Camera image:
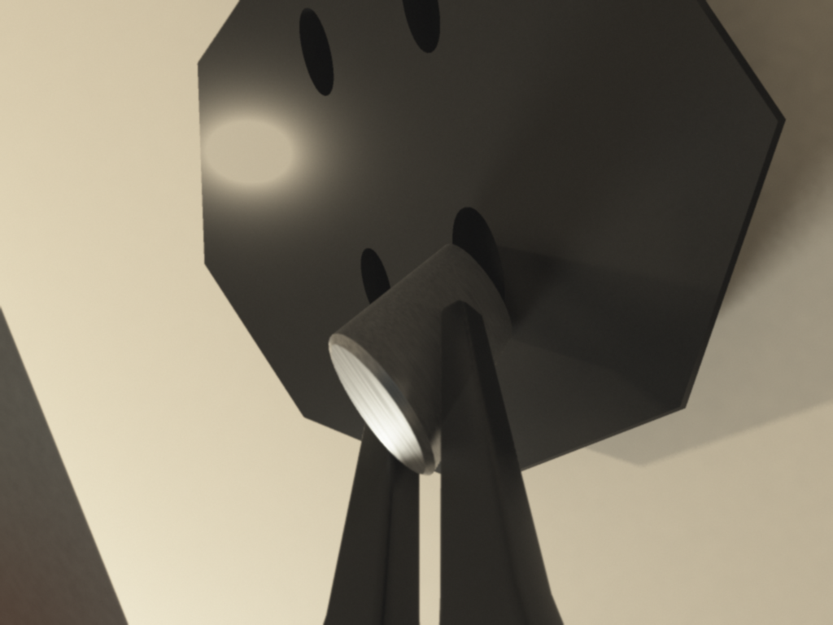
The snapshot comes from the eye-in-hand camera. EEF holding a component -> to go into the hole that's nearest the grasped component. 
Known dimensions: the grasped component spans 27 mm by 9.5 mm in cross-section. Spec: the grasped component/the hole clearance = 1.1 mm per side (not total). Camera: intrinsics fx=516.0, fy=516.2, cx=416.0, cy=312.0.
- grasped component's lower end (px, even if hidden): [478, 291]
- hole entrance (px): [478, 267]
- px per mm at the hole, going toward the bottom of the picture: 4.1
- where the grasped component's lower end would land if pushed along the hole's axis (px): [482, 289]
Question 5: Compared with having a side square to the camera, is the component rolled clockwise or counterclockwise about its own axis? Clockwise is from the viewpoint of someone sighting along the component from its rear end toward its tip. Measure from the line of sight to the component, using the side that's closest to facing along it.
clockwise
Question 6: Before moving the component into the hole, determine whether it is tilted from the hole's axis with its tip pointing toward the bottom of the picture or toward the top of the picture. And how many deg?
7° up
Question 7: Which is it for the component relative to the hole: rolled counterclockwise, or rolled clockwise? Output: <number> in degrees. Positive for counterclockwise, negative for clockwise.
19
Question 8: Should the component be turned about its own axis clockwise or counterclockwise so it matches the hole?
clockwise
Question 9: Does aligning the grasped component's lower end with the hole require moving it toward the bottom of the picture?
no
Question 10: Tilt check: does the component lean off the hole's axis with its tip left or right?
left
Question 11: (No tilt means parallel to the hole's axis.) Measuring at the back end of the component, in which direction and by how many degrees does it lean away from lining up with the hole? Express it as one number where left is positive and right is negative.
-3°
